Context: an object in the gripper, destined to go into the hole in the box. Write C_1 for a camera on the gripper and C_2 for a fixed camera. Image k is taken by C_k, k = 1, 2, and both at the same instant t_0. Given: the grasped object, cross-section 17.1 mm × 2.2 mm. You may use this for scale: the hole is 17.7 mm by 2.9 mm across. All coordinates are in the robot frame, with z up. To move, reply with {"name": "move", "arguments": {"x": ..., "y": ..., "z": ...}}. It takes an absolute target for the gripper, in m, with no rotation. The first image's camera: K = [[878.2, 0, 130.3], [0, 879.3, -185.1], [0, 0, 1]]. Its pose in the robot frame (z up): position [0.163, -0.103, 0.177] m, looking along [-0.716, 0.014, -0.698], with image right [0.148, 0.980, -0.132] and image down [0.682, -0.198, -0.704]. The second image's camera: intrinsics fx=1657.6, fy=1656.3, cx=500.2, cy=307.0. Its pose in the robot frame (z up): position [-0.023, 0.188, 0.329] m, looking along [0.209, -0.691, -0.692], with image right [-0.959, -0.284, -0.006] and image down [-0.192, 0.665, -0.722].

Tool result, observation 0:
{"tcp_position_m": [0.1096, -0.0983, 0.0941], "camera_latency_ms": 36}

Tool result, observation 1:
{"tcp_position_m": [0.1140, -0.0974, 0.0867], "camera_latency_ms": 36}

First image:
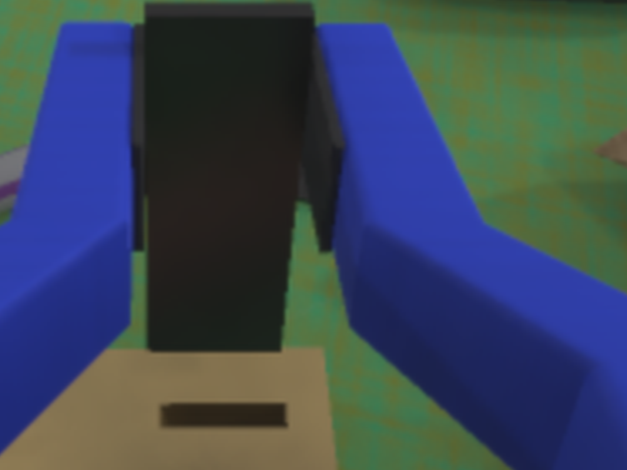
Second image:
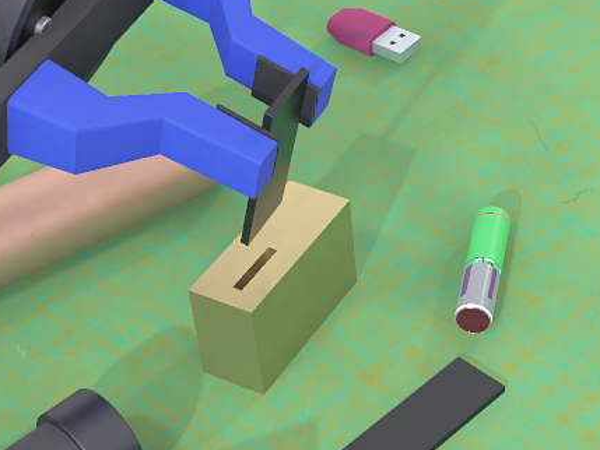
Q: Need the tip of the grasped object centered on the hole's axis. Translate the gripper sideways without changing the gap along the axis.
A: {"name": "move", "arguments": {"x": 0.1181, "y": -0.0982, "z": 0.0867}}
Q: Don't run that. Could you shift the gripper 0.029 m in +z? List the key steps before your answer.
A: Now at [0.1140, -0.0974, 0.0867]
Move by [0.0000, 0.0000, 0.0290]
x: 0.1140 + 0.0000 = 0.1140
y: -0.0974 + 0.0000 = -0.0974
z: 0.0867 + 0.0290 = 0.1157
Final answer: {"name": "move", "arguments": {"x": 0.1140, "y": -0.0974, "z": 0.1157}}
